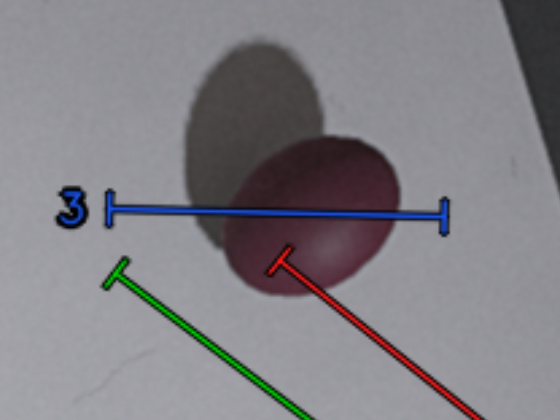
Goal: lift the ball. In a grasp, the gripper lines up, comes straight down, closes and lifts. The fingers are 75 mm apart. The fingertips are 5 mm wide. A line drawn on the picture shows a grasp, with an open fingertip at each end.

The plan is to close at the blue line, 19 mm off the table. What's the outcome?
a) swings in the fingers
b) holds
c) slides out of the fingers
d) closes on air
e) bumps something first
b
